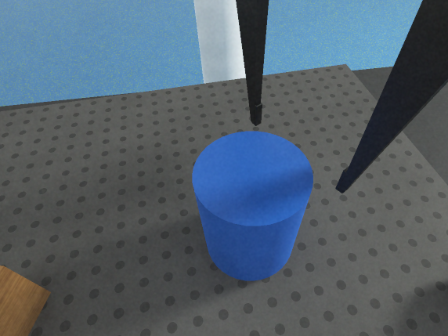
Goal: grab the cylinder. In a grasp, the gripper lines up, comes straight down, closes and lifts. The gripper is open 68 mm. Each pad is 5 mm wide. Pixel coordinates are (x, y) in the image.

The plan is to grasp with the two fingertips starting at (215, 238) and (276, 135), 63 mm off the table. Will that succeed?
Yes
